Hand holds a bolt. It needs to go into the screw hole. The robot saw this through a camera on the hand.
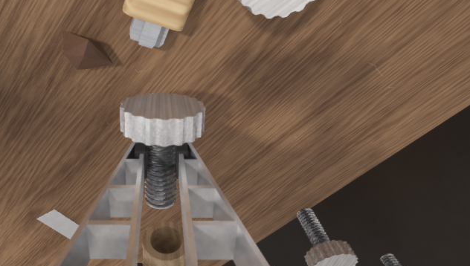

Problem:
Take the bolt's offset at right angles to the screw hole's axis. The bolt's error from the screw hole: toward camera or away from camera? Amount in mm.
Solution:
Away from camera, 2.1 mm.
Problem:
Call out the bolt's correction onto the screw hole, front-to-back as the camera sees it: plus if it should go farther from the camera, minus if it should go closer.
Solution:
-2.1 mm
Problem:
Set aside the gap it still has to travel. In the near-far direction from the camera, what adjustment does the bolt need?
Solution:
Move it nearer the camera.
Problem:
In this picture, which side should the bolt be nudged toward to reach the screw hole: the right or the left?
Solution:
It should be nudged toward the right.
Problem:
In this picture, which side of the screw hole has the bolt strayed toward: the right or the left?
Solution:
It has strayed toward the left.
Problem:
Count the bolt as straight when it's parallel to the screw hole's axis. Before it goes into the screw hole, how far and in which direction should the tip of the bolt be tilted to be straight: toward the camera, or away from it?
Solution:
6° away from the camera
